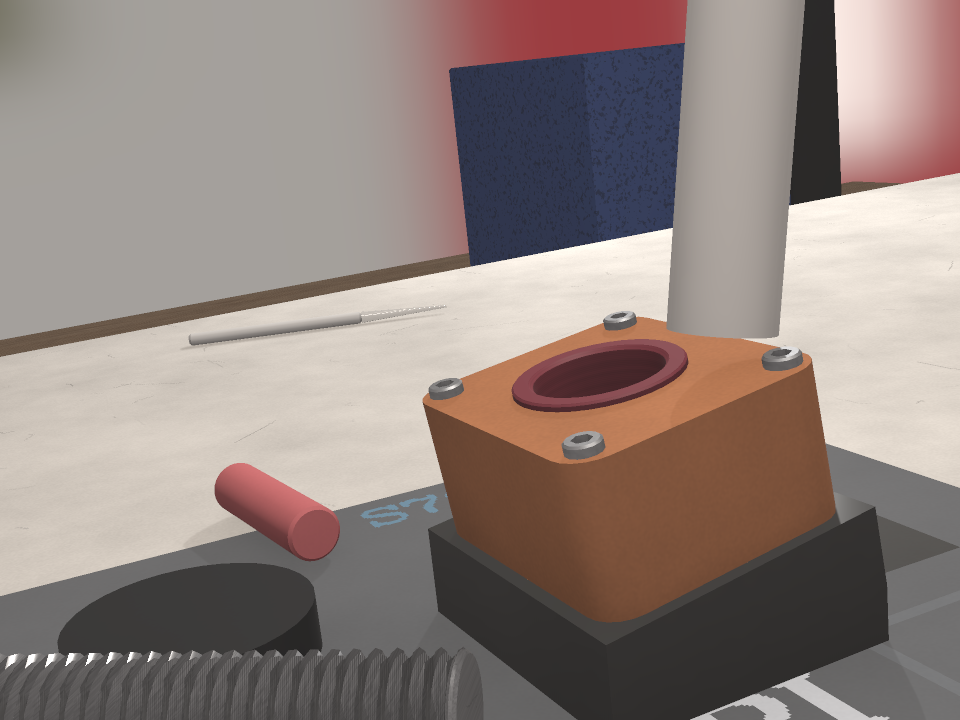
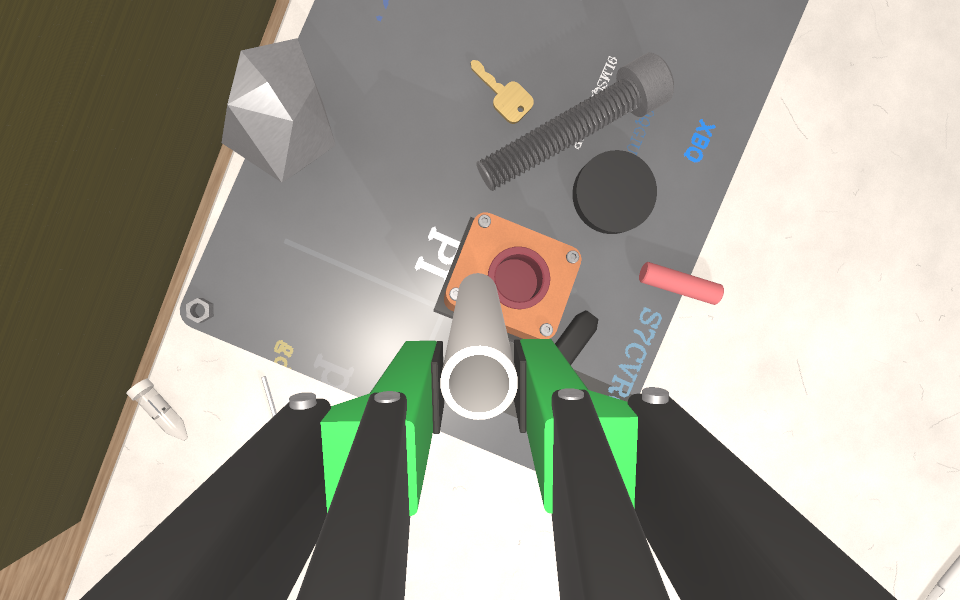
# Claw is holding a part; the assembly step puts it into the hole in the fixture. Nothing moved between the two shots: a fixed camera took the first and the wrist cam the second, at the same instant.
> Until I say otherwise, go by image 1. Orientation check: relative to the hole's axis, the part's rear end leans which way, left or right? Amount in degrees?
right, 15°

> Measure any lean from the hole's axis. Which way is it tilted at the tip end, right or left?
left

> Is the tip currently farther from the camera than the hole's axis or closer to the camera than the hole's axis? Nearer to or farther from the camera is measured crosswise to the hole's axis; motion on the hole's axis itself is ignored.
closer

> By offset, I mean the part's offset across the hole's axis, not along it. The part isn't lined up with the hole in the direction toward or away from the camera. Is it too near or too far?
Too near

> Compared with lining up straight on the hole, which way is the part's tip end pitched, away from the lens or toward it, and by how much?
Toward the lens, 11°
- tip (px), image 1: [722, 331]
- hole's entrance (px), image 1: [598, 370]
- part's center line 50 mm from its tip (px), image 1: [742, 40]
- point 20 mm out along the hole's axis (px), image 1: [575, 266]
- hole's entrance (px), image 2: [519, 277]
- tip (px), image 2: [477, 292]
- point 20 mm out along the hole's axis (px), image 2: [527, 270]
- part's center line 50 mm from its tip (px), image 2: [478, 312]
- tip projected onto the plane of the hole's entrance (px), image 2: [476, 293]
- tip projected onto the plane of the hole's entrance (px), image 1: [726, 355]
